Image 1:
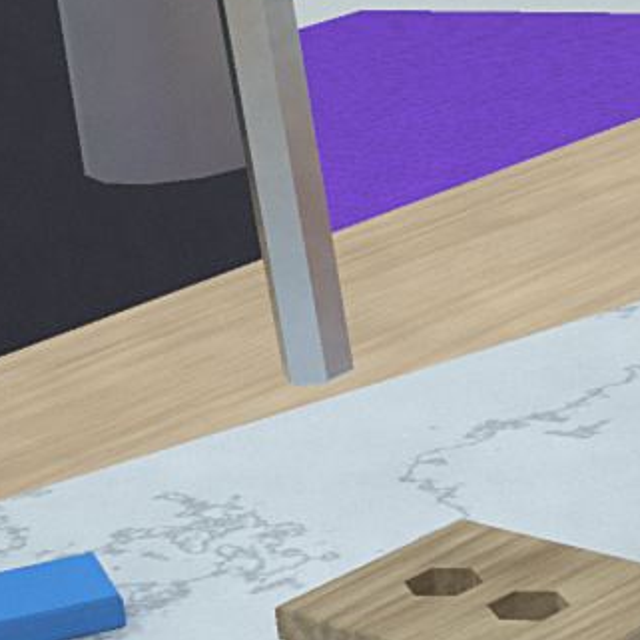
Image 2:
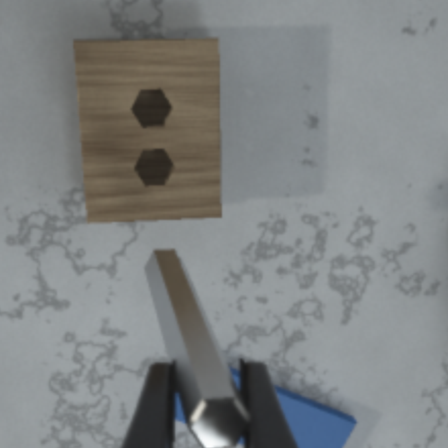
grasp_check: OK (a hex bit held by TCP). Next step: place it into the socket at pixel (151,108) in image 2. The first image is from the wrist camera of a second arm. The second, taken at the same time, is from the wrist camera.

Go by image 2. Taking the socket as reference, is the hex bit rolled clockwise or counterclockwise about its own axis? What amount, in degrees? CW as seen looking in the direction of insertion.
0°
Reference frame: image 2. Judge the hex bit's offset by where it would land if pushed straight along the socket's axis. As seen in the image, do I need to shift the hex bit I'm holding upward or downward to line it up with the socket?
upward
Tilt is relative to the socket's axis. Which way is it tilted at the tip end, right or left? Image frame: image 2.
left
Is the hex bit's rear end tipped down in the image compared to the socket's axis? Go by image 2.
Yes
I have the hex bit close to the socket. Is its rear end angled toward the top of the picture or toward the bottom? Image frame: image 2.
Bottom
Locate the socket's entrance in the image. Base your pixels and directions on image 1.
(528, 605)
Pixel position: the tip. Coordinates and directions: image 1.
(319, 376)
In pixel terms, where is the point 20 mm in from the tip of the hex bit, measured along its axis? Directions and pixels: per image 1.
(294, 229)
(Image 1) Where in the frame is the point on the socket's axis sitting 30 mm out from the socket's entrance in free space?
(510, 379)
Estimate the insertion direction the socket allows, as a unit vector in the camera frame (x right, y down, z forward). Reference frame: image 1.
[0.15, 0.90, 0.41]
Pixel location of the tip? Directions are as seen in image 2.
(164, 265)
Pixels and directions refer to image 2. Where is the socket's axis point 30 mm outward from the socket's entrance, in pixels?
(160, 118)
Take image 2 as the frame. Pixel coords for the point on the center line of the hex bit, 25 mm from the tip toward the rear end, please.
(176, 301)
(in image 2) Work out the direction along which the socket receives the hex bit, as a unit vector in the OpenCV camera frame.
[-0.14, -0.35, 0.93]
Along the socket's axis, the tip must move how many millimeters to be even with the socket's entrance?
25.6 mm
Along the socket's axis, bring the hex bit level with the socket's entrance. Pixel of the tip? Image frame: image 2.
(157, 241)
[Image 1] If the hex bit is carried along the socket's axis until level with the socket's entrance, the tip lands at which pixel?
(339, 553)
